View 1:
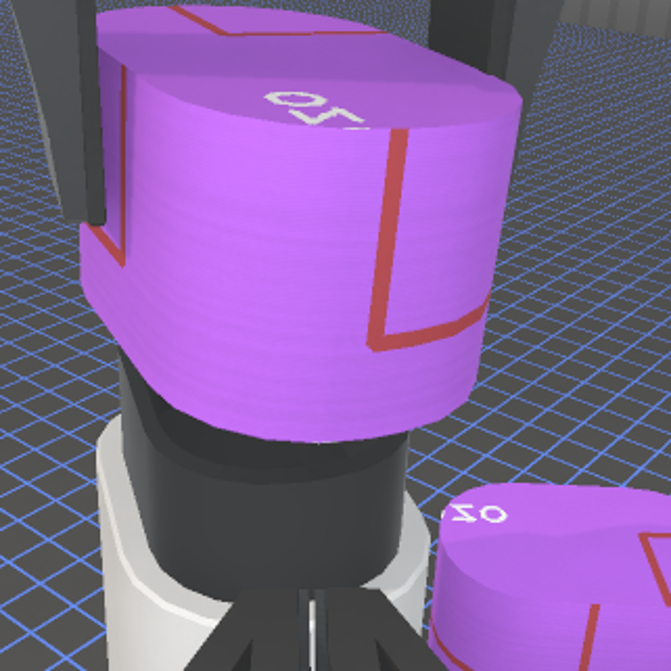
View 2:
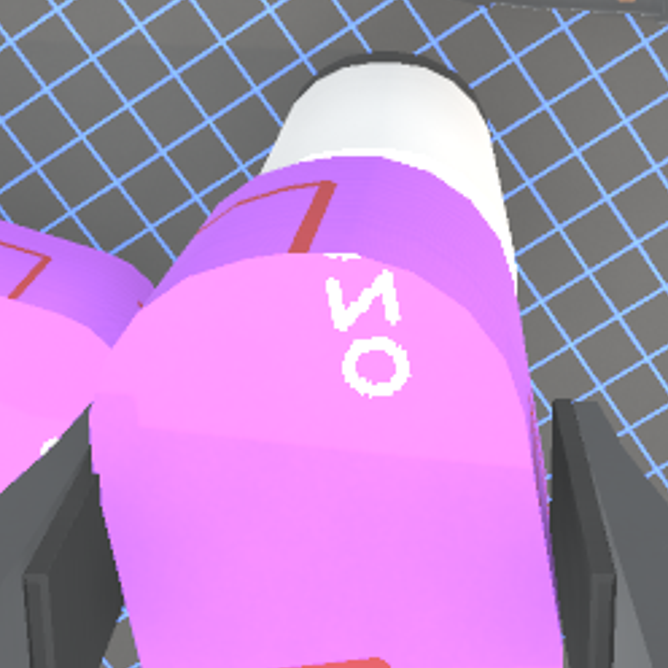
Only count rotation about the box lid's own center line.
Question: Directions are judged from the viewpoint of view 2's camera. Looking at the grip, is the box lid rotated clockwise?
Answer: no
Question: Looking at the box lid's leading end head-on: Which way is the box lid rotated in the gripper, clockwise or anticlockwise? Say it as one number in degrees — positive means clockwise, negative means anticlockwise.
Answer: 9.6
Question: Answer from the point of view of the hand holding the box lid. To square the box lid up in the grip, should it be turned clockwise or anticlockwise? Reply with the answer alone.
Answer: clockwise
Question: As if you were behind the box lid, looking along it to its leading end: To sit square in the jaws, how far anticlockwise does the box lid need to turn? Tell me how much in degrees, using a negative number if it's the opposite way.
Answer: -9.6
